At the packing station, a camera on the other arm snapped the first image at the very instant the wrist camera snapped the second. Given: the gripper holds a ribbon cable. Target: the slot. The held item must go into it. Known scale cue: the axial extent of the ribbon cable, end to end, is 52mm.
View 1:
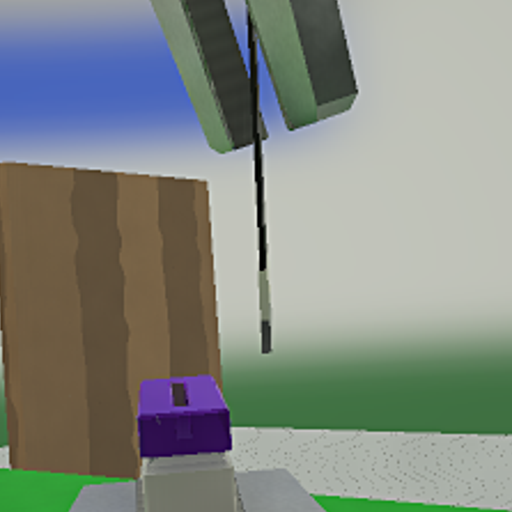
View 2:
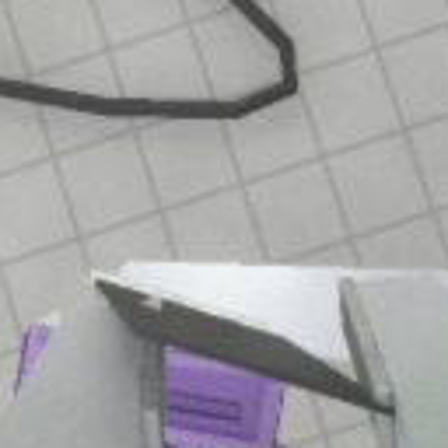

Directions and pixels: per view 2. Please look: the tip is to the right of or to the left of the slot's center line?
Right
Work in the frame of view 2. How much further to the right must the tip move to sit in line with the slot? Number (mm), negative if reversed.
-3.5
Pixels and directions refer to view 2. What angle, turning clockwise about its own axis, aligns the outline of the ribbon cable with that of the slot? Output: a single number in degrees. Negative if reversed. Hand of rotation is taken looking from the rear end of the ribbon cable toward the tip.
-8
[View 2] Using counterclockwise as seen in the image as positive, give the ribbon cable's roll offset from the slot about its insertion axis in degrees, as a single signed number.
-8
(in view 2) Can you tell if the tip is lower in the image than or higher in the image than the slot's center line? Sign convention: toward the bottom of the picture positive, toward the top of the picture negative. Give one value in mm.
-11.5
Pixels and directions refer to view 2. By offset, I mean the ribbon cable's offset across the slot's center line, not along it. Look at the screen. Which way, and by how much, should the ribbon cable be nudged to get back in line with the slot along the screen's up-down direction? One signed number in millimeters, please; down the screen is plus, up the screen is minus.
+11.5 mm
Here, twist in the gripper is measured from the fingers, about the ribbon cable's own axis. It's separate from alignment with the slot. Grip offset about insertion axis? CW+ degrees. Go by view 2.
+24°
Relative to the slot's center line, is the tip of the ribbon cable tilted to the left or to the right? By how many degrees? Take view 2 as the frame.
9° left
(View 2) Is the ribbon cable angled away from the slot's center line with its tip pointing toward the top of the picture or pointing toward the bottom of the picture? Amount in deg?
1° up
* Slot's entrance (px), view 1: (179, 392)
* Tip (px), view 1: (267, 331)
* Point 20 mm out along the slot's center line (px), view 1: (167, 240)
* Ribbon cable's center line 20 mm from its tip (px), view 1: (259, 177)
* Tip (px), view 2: (177, 300)
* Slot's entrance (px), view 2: (148, 398)
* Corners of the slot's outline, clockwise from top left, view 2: (57, 373), (241, 407), (239, 424), (54, 389)
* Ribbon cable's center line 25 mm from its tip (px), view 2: (212, 328)
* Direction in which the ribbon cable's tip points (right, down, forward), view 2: [-0.15, 0.08, 0.99]
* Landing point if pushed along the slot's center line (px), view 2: (179, 295)
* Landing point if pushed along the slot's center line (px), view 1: (271, 386)
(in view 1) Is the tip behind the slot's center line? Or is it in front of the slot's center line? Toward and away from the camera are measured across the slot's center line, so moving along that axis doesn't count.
In front
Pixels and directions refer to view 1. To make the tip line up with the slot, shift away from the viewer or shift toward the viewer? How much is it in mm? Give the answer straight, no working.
0.6 mm away
